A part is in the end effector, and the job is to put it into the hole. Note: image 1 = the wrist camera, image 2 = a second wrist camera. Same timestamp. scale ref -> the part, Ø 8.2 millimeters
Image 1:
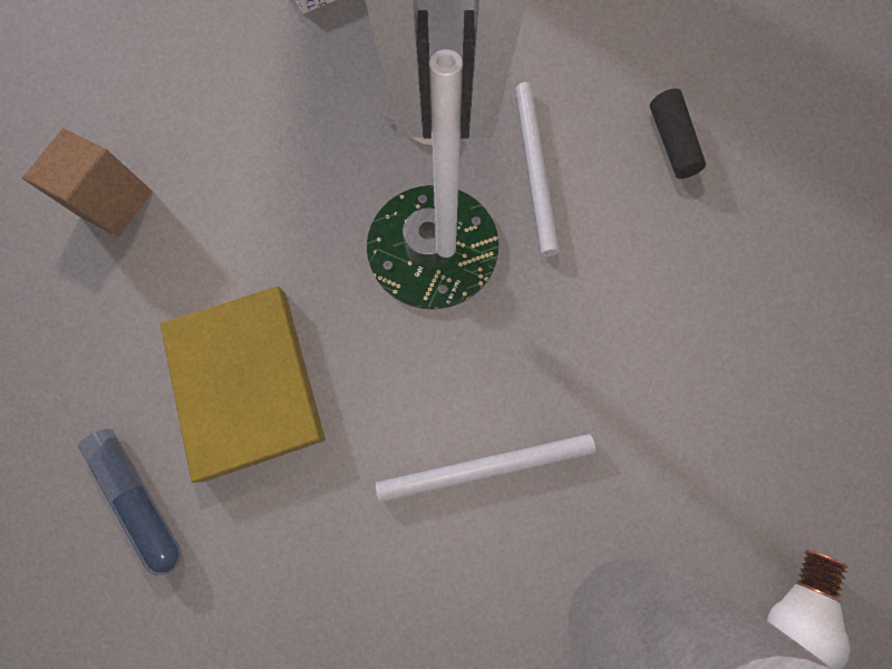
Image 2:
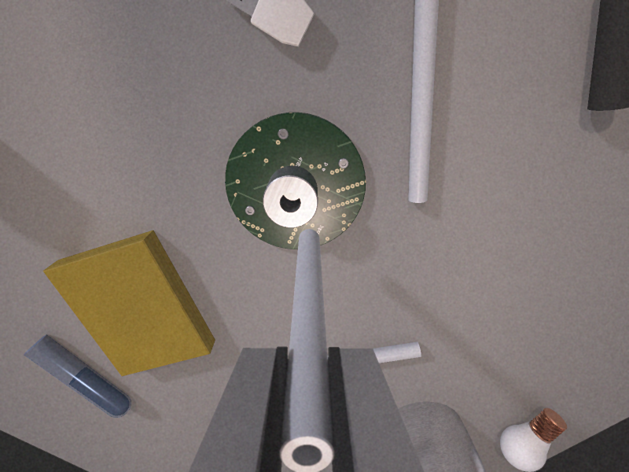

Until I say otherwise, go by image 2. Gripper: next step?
Tilt the part's rear end 5° away from the camera, pivoting on its leading end. Shift the part 9 mm left and 11 mm towards the camera. Then push it straight in.
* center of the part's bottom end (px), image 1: (445, 248)
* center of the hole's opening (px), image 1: (428, 230)
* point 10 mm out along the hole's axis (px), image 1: (427, 219)
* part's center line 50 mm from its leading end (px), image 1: (445, 172)
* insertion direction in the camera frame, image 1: [0.01, 0.25, 0.97]
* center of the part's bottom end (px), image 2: (309, 238)
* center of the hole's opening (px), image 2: (290, 202)
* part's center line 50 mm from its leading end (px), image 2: (308, 306)
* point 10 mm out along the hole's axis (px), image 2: (288, 211)
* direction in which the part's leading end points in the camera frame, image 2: [-0.01, -0.35, 0.94]
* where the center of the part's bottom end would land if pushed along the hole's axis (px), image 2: (309, 230)
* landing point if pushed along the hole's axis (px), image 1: (446, 256)
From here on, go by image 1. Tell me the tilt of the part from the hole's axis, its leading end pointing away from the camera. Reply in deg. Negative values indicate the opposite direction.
-5
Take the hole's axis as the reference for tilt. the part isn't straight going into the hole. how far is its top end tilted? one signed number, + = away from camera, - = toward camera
+5°
